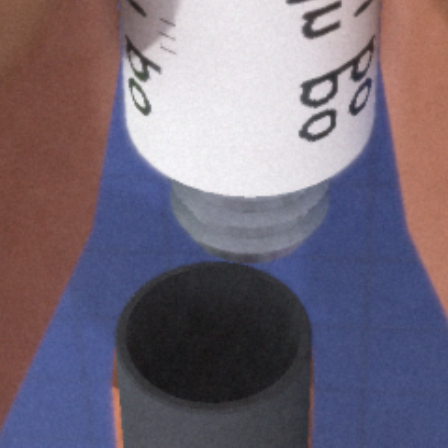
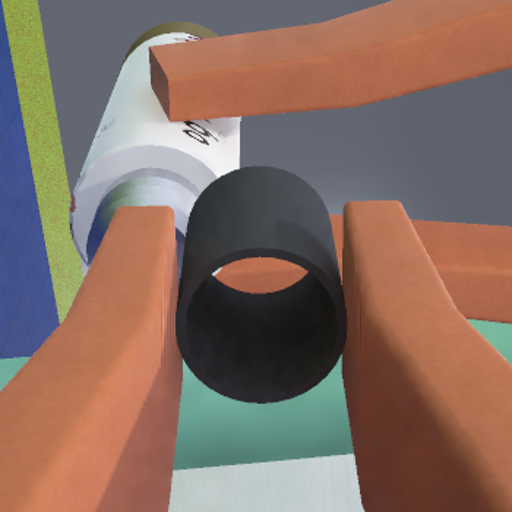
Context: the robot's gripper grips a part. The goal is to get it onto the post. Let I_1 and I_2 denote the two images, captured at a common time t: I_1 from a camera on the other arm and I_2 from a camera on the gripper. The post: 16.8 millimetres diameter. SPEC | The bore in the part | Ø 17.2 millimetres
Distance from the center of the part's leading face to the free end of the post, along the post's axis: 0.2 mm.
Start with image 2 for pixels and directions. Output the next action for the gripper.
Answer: Move the part 14.9 mm to the left and 5.5 mm further from the camera. Then guide it straight on.
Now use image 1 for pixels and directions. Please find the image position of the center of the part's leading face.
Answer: [213, 332]
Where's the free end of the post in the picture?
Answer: [250, 218]
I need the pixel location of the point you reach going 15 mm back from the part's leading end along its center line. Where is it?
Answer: [215, 427]
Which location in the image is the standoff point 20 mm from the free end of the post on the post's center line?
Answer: [250, 342]
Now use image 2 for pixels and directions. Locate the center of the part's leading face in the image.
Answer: [259, 234]
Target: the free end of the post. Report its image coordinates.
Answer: [145, 261]
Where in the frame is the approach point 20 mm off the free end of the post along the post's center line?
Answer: [132, 325]
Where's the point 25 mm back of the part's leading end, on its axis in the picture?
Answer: [261, 313]
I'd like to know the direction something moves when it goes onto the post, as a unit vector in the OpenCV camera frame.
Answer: [0.00, -0.44, 0.90]
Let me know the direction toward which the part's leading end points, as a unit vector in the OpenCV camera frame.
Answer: [0.00, -0.44, 0.90]
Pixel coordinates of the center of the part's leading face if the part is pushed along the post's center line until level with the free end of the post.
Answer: [259, 234]
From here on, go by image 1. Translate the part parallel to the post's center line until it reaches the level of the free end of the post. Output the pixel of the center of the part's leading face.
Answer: [213, 330]
